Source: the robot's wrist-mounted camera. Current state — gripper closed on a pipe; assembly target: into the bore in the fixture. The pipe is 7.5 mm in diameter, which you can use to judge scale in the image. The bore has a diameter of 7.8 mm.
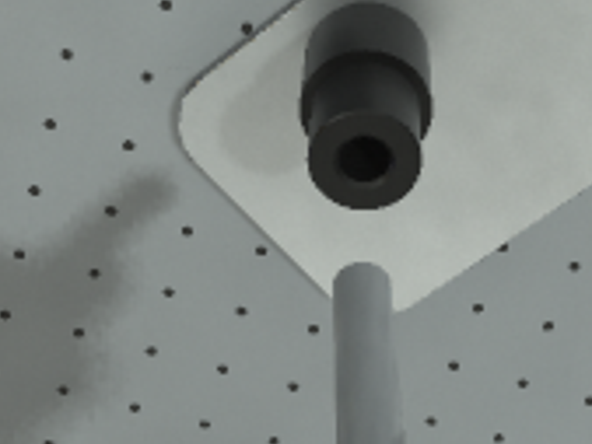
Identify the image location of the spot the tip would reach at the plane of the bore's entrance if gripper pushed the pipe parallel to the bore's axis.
(365, 144)
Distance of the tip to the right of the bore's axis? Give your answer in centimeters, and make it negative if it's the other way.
0.01
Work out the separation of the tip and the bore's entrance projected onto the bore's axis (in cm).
3.88
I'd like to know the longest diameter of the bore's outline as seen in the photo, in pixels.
52
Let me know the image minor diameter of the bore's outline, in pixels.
45
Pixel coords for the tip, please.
(361, 286)
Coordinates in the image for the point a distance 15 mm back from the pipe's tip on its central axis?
(365, 355)
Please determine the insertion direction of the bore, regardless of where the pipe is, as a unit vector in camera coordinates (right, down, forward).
[-0.01, -0.49, 0.87]
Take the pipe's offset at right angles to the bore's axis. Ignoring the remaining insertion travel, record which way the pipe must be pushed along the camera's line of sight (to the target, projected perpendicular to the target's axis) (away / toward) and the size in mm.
Away, 3.0 mm
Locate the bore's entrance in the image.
(364, 162)
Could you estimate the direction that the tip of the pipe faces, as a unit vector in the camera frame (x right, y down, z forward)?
[-0.05, -0.49, 0.87]
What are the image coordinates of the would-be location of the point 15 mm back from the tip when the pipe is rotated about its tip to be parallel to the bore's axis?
(360, 355)
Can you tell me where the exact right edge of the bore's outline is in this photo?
(390, 162)
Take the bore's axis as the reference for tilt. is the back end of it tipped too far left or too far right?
right
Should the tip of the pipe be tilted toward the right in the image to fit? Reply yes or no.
yes
